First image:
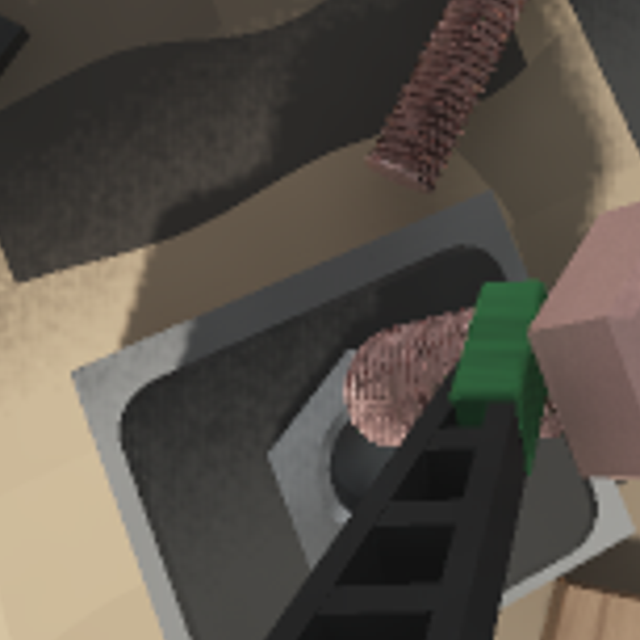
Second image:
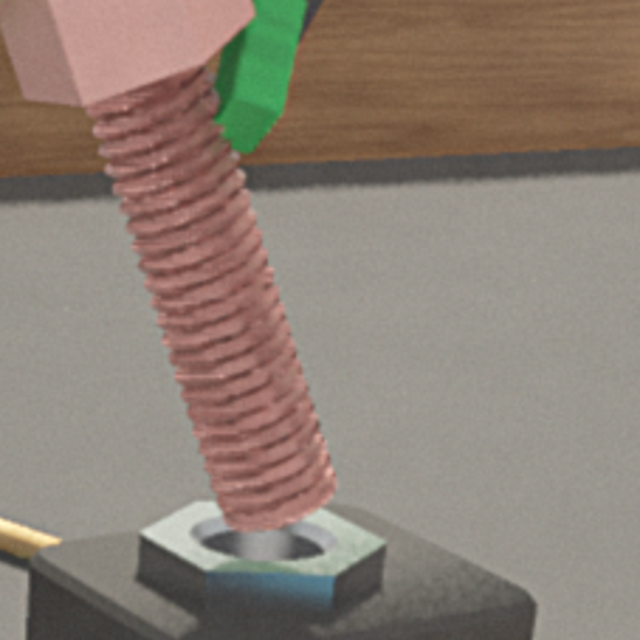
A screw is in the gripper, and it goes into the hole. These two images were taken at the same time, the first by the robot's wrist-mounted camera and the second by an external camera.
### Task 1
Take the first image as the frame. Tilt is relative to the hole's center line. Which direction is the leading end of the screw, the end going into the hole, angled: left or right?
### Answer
left

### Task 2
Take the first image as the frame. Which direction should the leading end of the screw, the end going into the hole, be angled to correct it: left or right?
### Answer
right

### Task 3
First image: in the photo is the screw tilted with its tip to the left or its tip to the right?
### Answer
left

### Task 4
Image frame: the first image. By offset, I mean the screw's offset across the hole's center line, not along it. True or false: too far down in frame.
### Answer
False

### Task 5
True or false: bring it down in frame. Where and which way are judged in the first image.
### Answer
True

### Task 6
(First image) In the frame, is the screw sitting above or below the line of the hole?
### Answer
Above

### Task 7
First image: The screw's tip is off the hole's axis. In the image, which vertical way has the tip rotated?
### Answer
Down

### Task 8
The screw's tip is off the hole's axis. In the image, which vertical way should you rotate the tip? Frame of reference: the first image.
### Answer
Up

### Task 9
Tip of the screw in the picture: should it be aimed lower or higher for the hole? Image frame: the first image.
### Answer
higher
